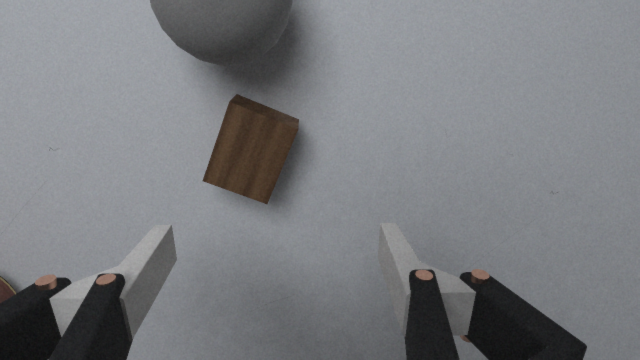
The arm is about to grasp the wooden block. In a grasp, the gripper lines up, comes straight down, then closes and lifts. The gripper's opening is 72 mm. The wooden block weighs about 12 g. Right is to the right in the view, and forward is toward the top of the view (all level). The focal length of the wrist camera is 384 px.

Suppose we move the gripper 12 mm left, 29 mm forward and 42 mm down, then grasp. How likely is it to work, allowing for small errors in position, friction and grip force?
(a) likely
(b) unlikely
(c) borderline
a

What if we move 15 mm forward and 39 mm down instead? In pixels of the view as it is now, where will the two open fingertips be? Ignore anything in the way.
(198, 164) and (365, 164)

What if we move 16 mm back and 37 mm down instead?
(205, 229) and (362, 228)

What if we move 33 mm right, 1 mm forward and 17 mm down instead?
(272, 217) and (453, 215)
